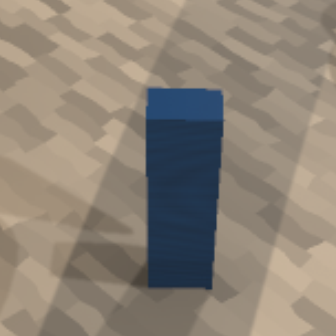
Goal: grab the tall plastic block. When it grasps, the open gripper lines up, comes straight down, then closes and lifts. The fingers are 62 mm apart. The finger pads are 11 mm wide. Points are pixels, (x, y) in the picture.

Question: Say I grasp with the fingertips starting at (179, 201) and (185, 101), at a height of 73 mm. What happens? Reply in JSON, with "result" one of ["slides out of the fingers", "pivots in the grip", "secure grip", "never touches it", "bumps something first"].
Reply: {"result": "secure grip"}
